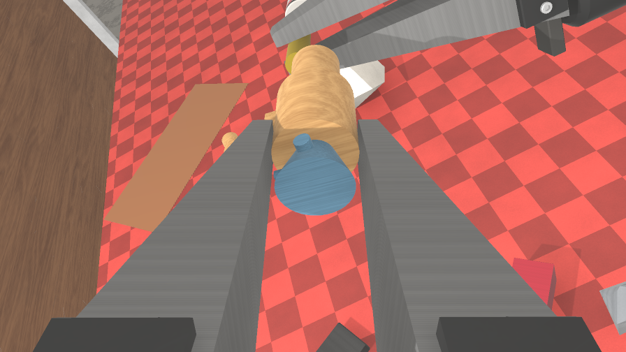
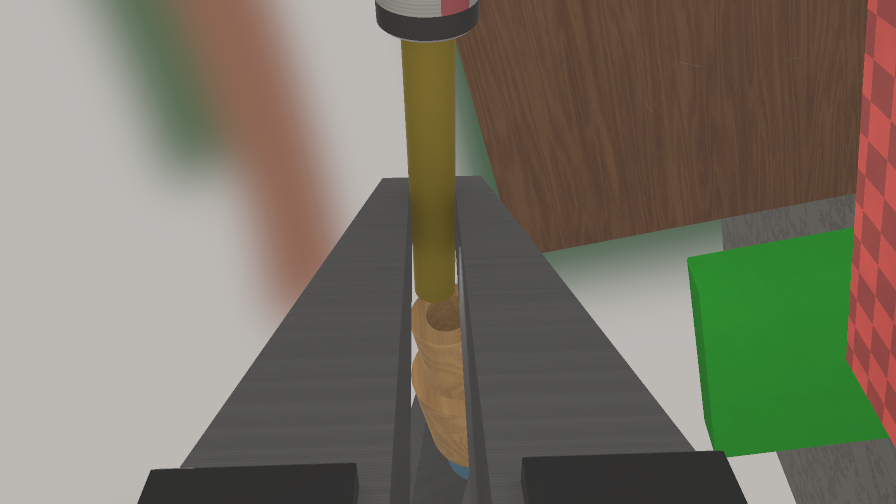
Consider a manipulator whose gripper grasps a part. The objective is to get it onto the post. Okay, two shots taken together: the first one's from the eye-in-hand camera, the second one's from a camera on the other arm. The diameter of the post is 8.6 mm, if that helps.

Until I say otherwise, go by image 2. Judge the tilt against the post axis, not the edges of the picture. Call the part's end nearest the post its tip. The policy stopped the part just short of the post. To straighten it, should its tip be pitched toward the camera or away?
Its tip should be pitched away from the camera.
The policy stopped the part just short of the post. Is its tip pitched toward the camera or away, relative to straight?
Its tip is pitched toward the camera.
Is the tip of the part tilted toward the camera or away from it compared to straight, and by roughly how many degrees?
Toward the camera, 4°
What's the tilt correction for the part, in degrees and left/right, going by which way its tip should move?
9° right
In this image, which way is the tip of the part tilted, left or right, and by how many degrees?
Left, 9 degrees
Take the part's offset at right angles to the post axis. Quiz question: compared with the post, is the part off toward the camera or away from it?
Toward it
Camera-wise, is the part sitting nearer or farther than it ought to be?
nearer
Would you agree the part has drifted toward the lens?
Yes
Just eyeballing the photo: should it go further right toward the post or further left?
It should go further left.
